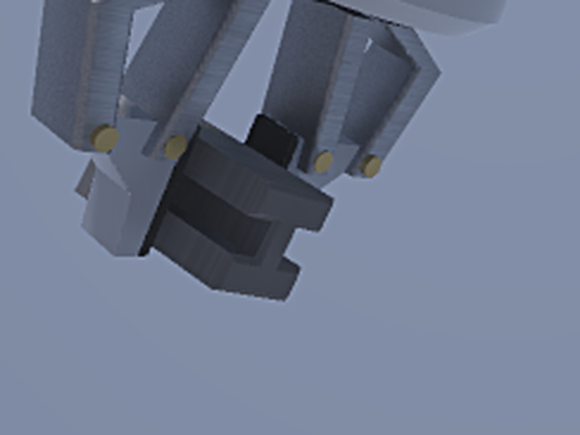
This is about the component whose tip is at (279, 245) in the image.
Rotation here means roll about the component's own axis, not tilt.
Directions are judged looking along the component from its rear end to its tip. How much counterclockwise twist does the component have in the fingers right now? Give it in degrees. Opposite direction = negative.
8
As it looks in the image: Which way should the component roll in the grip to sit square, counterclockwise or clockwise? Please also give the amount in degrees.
Counterclockwise, 8°
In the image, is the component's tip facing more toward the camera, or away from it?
Toward
